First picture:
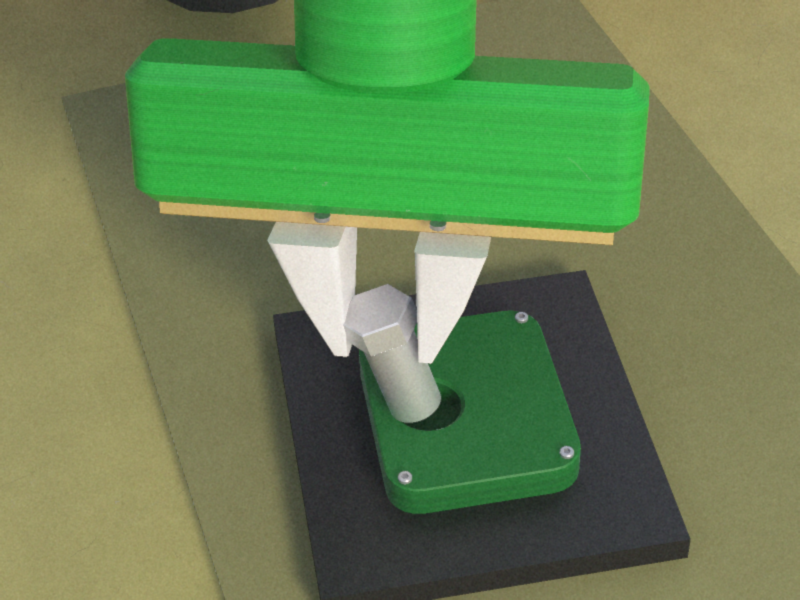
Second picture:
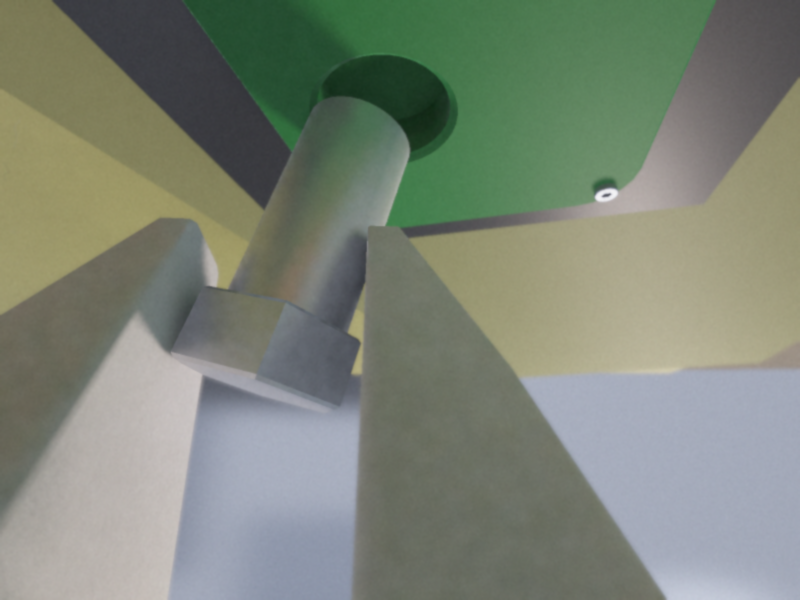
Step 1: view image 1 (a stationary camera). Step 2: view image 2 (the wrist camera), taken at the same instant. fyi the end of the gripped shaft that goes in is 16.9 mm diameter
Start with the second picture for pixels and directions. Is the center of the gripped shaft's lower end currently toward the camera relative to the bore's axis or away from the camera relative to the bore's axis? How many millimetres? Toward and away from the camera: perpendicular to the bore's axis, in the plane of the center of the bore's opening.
Away, 3 mm
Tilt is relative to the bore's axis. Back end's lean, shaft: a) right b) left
b
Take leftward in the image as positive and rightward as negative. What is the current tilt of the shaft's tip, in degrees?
-16°
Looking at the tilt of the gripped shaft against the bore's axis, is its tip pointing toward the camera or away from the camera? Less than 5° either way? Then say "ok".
ok
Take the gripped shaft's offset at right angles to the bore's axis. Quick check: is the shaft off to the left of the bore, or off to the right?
It's off to the left.
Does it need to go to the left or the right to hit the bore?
right
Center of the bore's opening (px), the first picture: (428, 403)
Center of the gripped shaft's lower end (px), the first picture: (415, 402)
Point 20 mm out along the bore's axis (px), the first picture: (427, 360)
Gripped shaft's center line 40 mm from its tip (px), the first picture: (377, 313)
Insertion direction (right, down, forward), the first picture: [0.03, 0.72, 0.69]
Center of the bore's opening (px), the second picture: (384, 118)
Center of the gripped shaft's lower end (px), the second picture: (359, 139)
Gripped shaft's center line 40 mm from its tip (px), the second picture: (264, 375)
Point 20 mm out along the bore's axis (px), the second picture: (381, 228)
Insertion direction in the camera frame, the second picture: [0.00, -0.94, 0.34]
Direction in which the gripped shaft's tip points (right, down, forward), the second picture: [0.27, -0.89, 0.36]
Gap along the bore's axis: 2 mm
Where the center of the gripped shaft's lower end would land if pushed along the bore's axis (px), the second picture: (359, 127)
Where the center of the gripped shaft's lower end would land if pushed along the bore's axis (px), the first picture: (415, 408)
